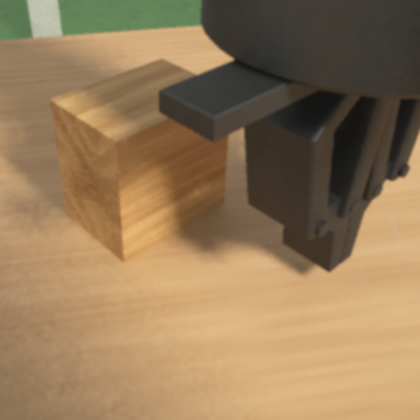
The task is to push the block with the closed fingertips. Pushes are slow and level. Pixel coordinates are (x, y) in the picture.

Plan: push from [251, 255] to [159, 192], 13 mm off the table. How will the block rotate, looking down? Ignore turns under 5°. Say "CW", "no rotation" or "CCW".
no rotation
